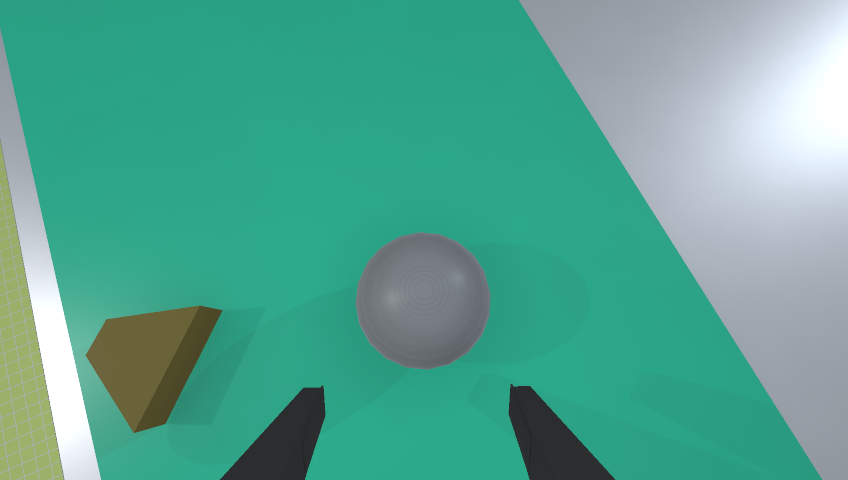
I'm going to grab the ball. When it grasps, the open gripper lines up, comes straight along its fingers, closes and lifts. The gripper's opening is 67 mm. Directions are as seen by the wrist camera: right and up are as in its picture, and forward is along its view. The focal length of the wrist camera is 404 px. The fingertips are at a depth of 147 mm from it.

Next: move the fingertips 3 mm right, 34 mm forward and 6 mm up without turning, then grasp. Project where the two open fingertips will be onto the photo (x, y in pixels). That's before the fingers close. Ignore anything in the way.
(350, 356) and (500, 356)

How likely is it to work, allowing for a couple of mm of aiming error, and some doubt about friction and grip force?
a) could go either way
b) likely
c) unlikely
c
